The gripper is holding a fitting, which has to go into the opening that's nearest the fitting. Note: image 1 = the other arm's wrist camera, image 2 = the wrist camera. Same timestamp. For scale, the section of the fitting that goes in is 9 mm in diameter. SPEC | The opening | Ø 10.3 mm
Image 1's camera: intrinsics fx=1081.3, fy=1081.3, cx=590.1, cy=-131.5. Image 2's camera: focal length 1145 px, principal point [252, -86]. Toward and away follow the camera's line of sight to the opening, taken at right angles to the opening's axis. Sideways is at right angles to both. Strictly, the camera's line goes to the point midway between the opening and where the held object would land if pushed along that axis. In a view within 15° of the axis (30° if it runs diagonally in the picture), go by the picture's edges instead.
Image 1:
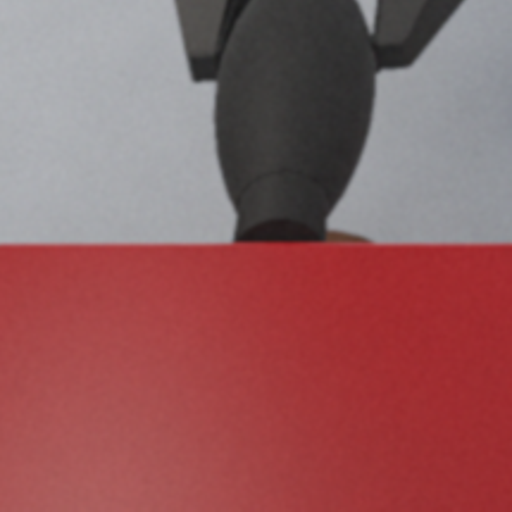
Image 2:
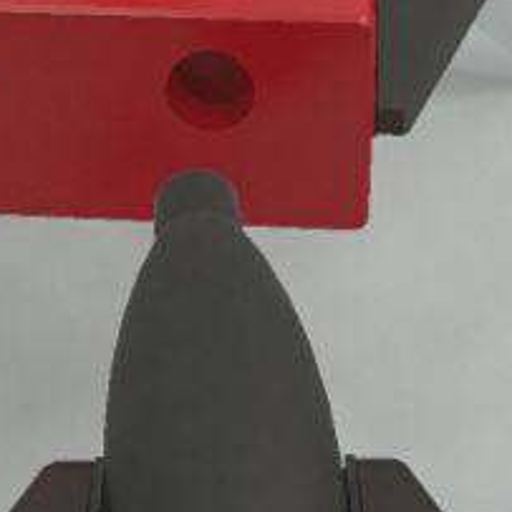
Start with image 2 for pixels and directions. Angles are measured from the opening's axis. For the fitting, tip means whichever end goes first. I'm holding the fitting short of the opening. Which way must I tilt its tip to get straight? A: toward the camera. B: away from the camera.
B
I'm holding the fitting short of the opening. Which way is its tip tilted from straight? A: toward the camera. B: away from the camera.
A
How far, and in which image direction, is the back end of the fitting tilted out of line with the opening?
12° to the right
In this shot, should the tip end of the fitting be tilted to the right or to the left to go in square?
It should be tilted to the right.
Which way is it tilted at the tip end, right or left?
left
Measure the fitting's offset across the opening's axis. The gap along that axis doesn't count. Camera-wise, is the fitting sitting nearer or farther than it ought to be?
farther
